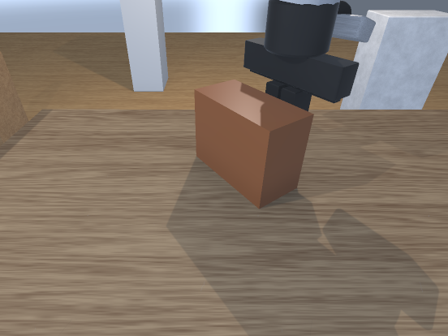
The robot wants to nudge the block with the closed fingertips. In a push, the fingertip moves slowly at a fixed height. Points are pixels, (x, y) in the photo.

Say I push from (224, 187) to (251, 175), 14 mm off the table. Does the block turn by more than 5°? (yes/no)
yes
